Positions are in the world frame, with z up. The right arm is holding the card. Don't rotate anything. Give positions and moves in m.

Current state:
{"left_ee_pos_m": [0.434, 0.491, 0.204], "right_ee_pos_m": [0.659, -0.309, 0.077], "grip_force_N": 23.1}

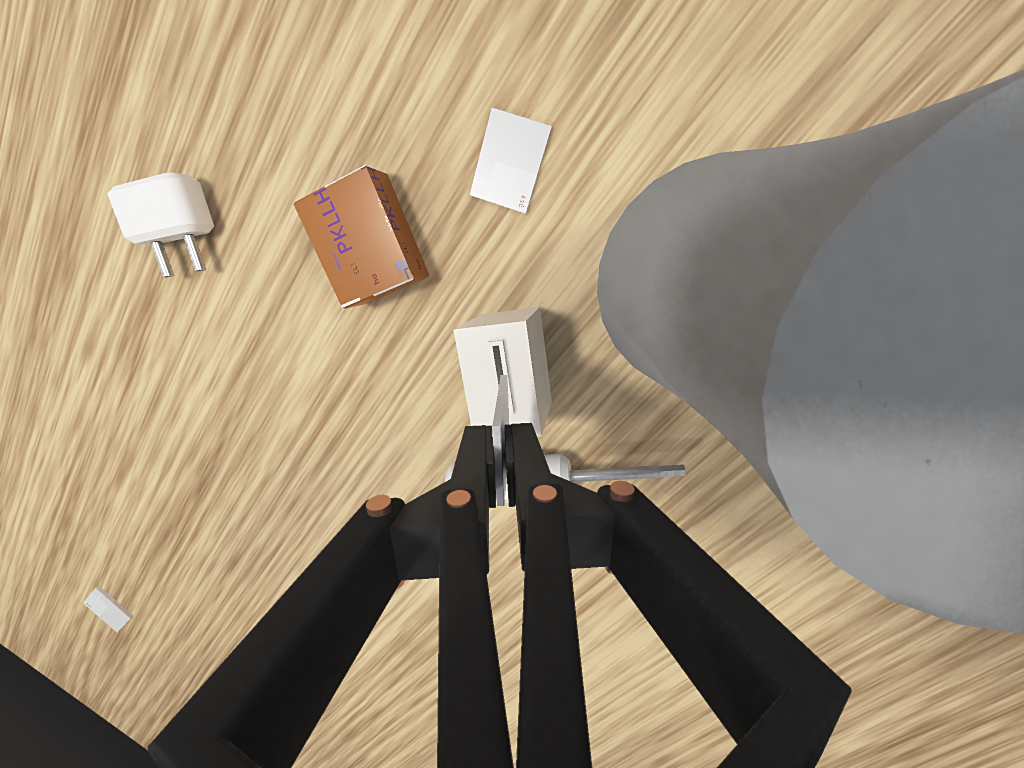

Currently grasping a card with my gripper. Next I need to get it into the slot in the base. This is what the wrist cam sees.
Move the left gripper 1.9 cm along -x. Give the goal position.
[0.415, 0.491, 0.204]
